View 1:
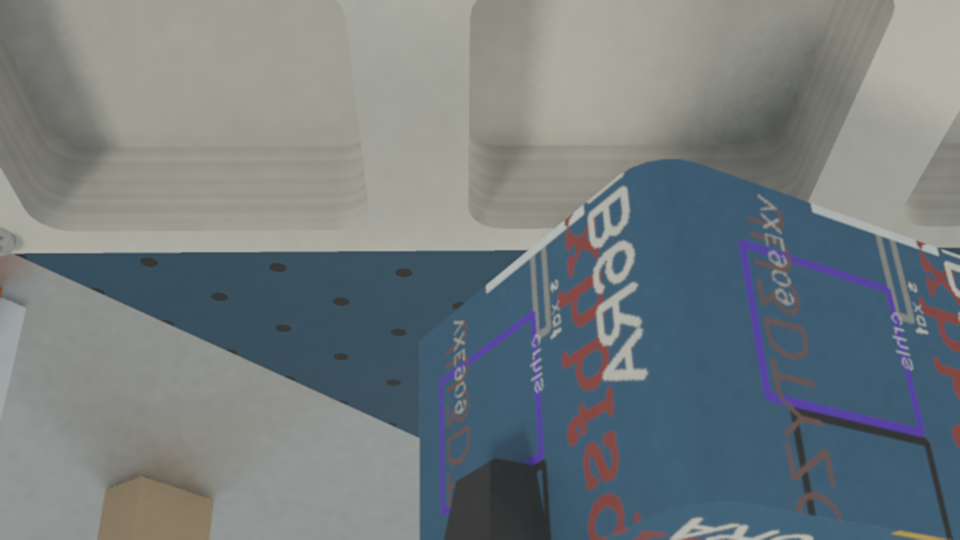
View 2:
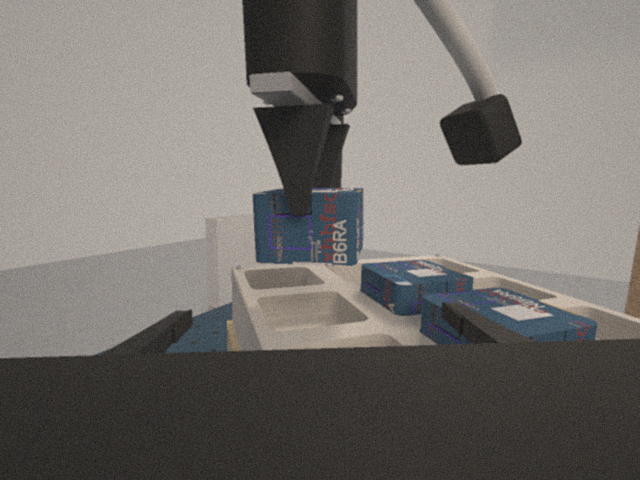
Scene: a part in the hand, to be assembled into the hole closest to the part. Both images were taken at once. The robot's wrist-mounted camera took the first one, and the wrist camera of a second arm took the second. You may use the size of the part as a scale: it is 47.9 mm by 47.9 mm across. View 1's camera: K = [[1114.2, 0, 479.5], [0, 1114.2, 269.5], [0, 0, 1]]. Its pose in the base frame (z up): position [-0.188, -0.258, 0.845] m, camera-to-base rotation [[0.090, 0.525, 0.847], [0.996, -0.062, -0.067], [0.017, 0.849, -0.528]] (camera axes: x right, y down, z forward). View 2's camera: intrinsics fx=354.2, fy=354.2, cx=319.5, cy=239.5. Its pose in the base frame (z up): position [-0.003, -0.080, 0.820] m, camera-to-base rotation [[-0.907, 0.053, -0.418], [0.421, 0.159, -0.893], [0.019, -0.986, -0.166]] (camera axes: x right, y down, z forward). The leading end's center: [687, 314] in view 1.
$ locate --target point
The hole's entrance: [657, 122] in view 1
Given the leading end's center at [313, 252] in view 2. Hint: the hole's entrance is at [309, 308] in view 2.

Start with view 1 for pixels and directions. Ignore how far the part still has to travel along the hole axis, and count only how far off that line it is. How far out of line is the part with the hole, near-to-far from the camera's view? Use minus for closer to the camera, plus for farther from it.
-1.9 mm
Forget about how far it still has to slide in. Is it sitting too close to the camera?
Yes
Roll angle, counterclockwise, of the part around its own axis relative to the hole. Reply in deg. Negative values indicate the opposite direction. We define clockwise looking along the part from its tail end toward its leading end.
-30
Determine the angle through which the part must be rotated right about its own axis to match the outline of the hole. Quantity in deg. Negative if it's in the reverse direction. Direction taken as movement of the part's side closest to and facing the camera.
-30
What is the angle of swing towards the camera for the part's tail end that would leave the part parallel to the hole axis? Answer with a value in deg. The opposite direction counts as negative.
3
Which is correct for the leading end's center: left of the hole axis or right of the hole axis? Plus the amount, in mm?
0.6 mm right
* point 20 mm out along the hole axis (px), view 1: [674, 252]
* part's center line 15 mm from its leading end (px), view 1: [704, 438]
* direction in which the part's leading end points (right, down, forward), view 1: [-0.03, -0.87, 0.49]
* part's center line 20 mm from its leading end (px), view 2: [313, 214]
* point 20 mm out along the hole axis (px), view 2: [309, 271]
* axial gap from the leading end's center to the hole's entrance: 29.7 mm
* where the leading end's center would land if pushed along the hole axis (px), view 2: [312, 307]
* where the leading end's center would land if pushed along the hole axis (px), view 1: [660, 112]
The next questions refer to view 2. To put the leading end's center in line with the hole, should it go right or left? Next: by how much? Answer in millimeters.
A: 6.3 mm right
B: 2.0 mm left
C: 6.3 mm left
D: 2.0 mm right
B
